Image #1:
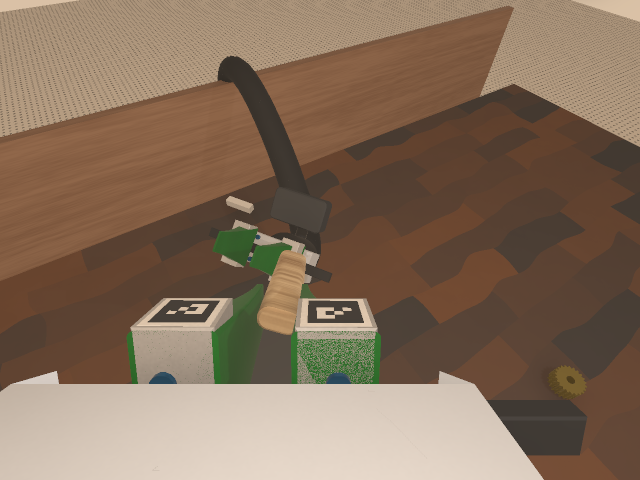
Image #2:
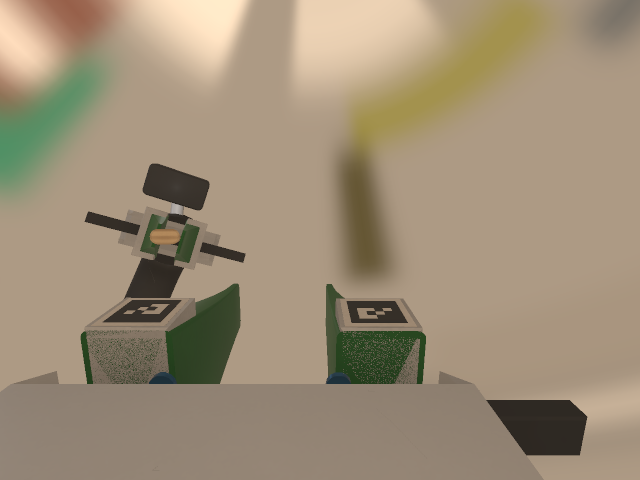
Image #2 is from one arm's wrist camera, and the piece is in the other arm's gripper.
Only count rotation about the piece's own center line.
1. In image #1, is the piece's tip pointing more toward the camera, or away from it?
Away
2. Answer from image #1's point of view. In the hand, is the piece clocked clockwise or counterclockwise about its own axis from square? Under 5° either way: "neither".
Clockwise
